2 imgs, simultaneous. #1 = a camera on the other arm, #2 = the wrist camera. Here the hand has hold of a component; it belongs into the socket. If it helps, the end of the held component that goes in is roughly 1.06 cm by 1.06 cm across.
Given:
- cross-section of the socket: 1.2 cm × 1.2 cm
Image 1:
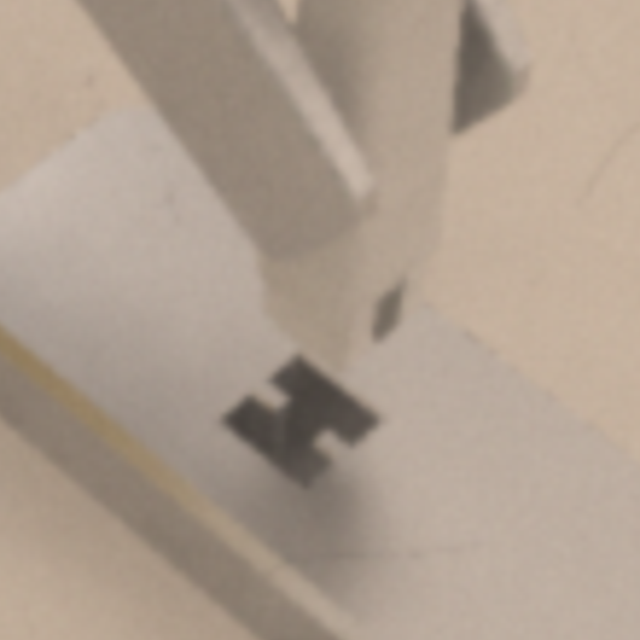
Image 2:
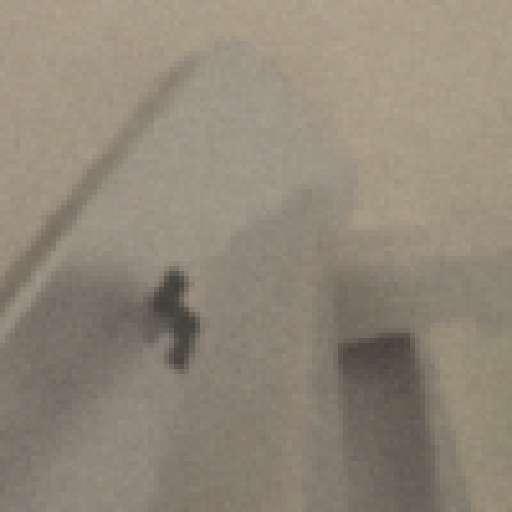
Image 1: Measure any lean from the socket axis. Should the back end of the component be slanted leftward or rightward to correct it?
It should be slanted rightward.
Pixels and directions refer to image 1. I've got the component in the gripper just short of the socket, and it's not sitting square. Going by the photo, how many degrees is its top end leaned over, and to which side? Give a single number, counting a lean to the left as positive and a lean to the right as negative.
2°
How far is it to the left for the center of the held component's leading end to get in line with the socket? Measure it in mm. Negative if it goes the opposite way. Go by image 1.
2.3
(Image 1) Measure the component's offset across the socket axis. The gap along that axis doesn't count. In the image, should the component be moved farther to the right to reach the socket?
No
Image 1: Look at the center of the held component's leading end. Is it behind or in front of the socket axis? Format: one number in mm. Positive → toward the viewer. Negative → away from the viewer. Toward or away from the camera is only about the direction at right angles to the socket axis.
-1.6
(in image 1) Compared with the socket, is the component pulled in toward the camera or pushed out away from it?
Pushed out
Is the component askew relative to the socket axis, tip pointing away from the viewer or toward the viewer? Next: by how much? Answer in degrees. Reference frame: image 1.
2° toward
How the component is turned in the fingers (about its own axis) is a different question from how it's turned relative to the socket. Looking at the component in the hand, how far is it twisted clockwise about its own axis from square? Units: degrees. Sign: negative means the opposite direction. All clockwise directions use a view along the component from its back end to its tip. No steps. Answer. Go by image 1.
0
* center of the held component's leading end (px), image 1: [338, 331]
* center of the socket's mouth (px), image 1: [301, 417]
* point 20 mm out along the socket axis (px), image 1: [324, 271]
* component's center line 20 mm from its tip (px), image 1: [360, 155]
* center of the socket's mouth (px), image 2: [181, 320]
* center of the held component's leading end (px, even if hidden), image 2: [215, 297]
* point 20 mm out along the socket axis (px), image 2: [262, 309]
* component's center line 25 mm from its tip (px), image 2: [326, 287]
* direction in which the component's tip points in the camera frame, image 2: [-0.62, 0.15, 0.77]
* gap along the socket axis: 11.0 mm
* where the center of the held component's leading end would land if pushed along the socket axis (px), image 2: [173, 304]
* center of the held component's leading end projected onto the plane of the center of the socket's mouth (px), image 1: [325, 407]
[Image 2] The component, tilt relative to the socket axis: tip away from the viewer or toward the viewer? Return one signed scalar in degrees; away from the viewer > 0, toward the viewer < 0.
2
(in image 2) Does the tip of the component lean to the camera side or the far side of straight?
It leans to the far side, by 2°.
